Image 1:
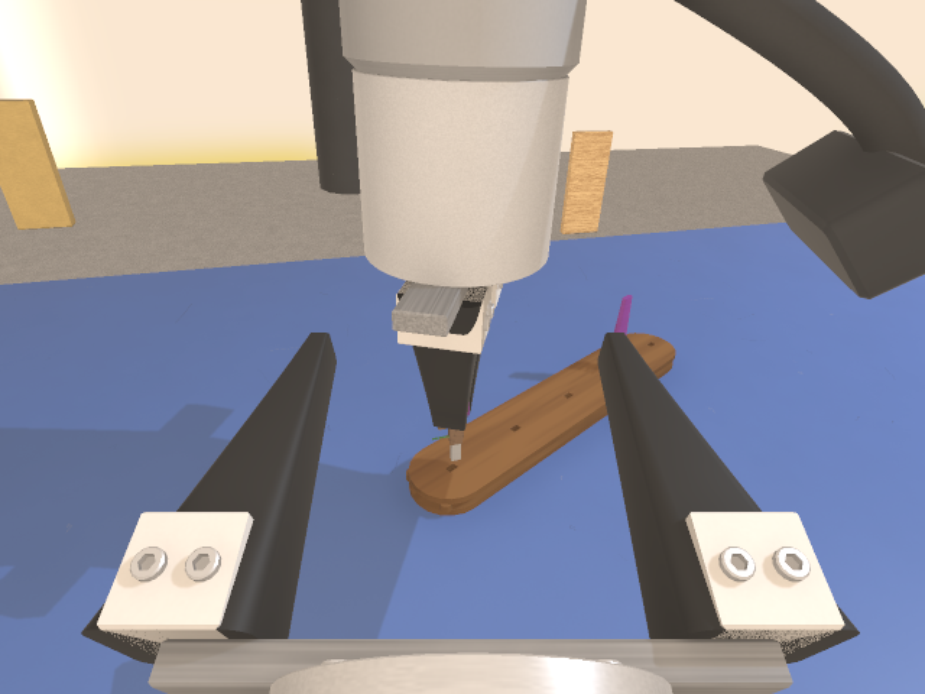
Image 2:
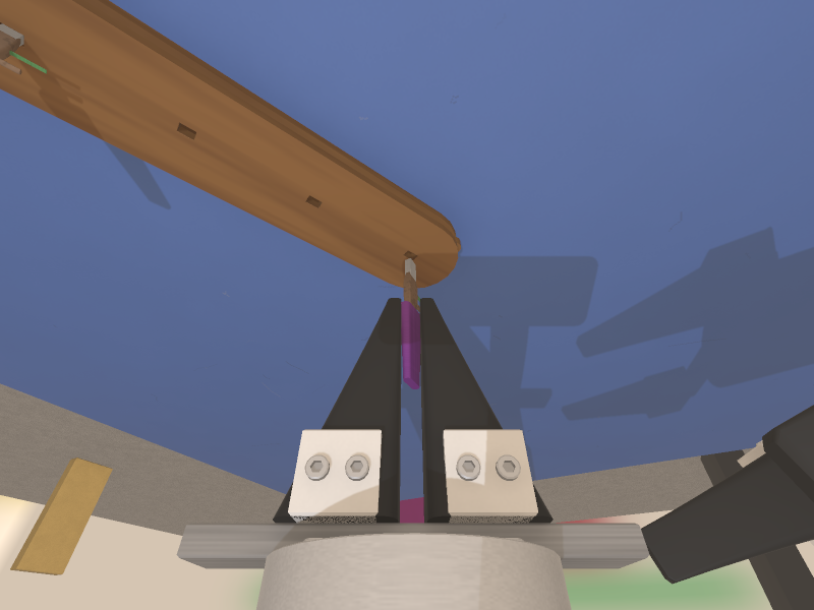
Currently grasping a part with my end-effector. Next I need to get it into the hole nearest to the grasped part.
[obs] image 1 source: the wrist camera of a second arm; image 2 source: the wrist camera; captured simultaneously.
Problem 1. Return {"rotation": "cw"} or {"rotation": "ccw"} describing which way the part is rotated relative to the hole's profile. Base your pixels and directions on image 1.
{"rotation": "cw"}
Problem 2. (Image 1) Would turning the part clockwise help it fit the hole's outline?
No.
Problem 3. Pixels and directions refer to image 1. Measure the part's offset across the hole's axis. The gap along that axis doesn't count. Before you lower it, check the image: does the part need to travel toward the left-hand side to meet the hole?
Yes
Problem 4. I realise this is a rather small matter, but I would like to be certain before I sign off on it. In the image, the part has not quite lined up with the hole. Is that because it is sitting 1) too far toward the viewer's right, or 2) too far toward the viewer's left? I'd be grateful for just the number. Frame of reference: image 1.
1
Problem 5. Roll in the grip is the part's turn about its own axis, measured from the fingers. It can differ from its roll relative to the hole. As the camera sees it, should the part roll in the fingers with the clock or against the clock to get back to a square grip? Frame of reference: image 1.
with the clock
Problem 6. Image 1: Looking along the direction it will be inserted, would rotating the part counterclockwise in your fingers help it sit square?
No
